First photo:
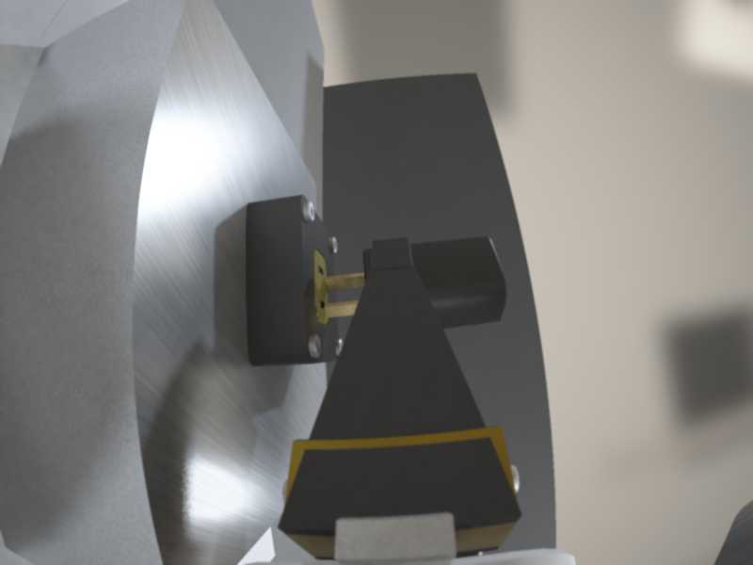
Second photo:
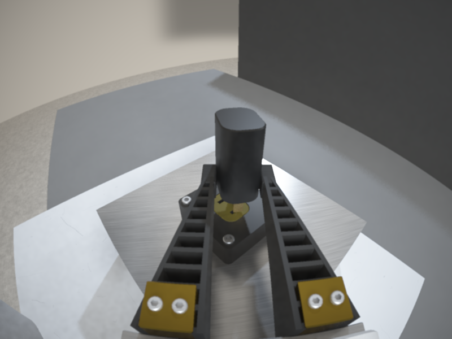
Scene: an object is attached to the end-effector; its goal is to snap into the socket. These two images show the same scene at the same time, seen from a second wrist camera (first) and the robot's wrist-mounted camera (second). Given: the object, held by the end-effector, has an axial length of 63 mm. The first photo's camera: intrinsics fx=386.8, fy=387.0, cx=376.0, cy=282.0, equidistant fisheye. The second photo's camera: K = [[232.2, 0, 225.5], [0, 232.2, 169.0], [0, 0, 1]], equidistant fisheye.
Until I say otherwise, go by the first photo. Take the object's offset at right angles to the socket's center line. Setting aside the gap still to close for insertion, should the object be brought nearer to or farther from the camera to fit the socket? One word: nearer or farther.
nearer

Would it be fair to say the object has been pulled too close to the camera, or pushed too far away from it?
pushed

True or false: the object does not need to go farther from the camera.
True

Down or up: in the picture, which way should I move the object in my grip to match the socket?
up

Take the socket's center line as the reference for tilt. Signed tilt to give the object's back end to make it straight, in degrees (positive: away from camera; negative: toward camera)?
-2°

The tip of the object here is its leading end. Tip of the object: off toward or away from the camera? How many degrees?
Toward, 2°
